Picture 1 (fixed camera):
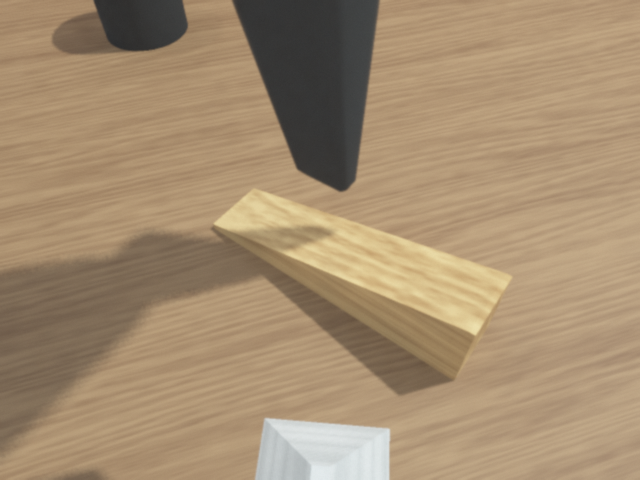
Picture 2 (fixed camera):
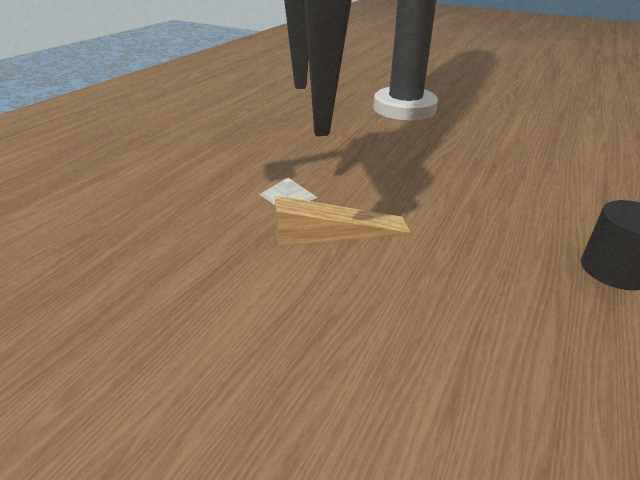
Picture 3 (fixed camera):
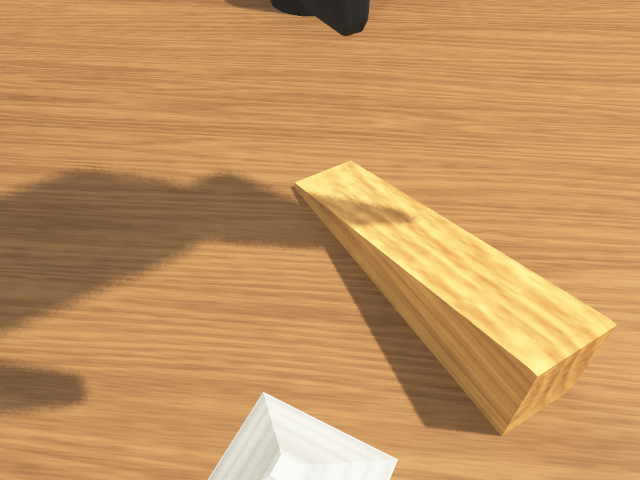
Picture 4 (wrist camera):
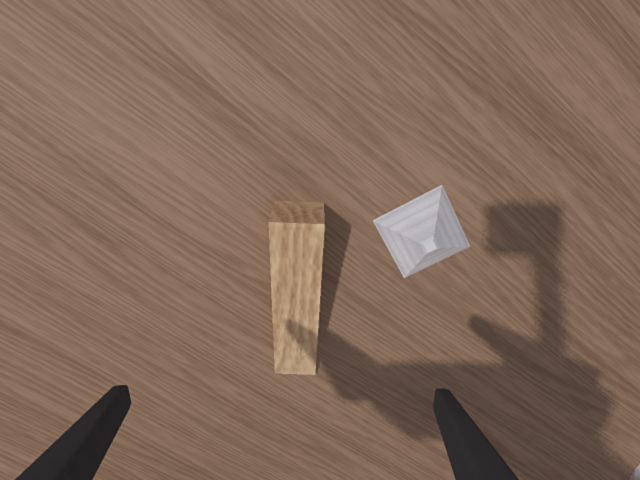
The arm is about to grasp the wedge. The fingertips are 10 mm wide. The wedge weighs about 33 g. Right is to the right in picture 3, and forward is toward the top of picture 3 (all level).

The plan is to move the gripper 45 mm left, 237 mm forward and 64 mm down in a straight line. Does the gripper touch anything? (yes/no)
no
